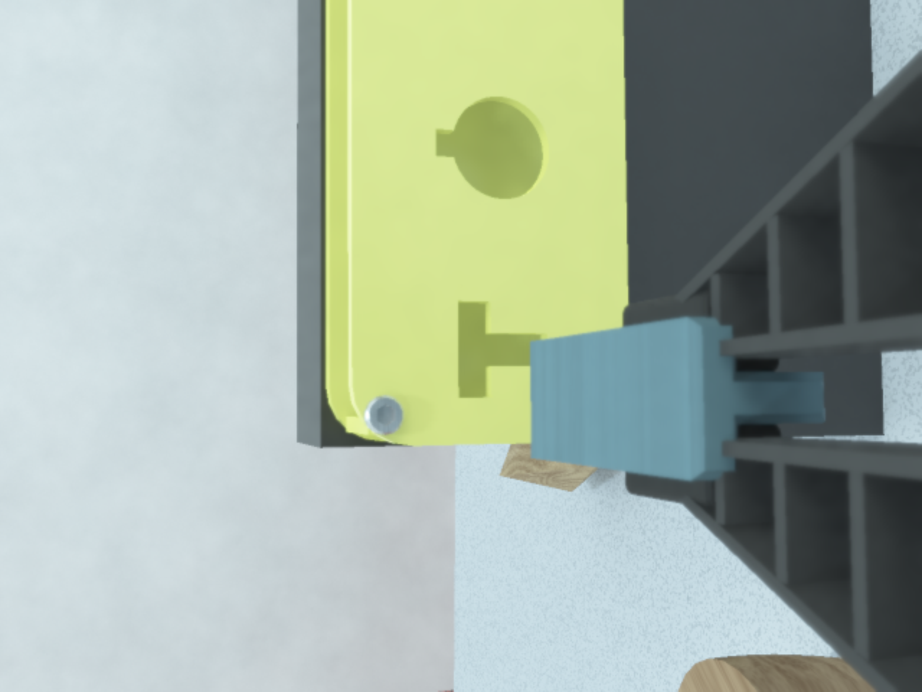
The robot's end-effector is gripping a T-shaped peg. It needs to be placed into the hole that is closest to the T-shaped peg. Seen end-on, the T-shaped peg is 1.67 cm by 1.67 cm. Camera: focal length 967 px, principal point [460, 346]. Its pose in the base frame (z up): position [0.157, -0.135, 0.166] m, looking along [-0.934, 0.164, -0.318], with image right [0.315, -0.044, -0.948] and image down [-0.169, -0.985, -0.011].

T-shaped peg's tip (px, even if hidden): [580, 399]
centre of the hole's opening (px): [503, 349]
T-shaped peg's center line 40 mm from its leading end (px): [740, 398]
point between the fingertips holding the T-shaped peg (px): [656, 398]
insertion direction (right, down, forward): [-0.32, 0.06, 0.95]
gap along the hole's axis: 35 mm
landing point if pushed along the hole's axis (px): [497, 399]
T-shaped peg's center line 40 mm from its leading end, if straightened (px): [740, 398]
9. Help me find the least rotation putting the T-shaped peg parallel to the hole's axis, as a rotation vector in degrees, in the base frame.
[0, 0, 0]
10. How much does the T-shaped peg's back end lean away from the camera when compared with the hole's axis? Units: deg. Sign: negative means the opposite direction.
0
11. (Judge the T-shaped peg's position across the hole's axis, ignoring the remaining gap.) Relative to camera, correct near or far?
Far
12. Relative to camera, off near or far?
Near
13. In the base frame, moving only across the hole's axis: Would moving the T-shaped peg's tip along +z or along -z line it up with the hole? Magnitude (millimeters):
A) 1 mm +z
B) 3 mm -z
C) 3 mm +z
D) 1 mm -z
D
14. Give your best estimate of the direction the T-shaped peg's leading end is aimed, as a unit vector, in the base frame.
[-0.99, 0.11, 0.00]
